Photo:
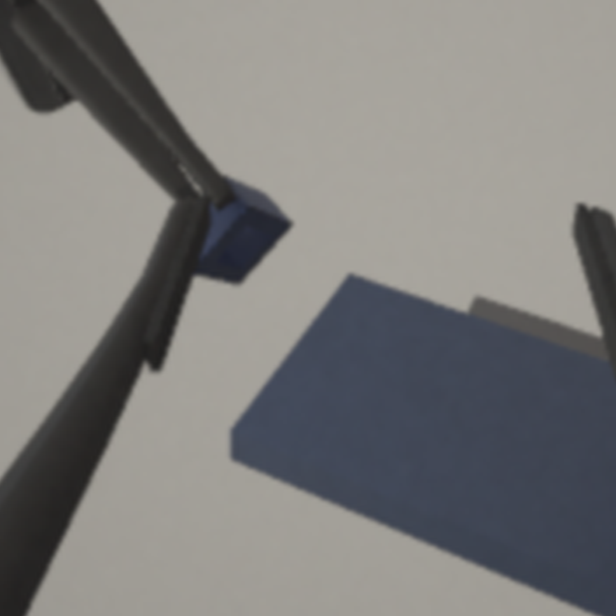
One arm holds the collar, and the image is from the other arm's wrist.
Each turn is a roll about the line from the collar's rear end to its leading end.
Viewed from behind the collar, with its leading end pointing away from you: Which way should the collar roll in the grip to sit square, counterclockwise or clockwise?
Counterclockwise
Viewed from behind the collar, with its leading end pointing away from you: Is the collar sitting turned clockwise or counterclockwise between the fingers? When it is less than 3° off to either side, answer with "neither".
Clockwise
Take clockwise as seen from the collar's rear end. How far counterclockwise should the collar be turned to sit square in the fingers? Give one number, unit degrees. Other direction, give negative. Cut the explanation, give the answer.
30
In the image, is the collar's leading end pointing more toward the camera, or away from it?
Toward
